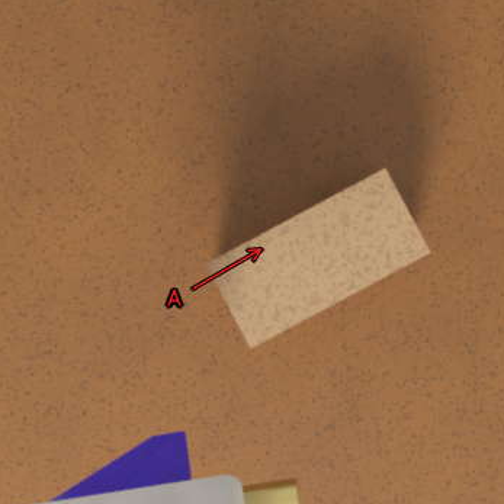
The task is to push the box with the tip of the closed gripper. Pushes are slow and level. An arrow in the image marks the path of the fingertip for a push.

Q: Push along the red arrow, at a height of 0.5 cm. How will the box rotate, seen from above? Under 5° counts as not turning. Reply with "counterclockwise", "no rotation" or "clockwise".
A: clockwise

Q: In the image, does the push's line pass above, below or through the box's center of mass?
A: Above it

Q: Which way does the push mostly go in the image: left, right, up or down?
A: right
